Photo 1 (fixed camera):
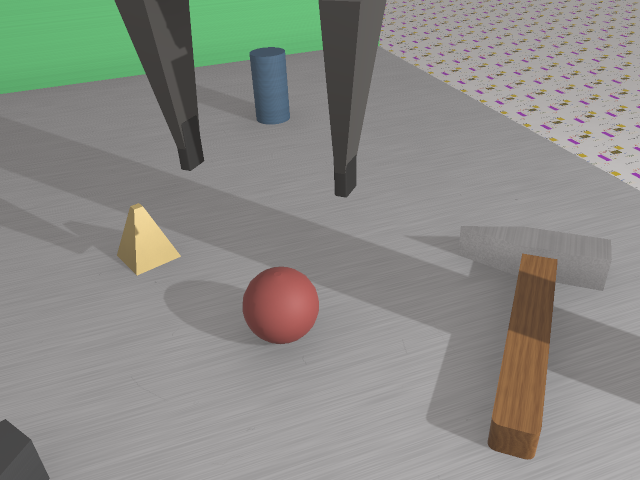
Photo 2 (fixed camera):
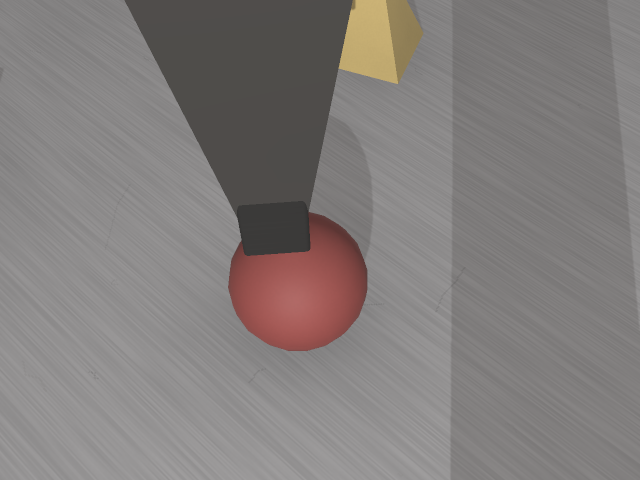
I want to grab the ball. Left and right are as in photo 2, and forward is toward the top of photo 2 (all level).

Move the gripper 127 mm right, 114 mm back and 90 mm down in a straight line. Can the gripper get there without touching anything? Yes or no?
No
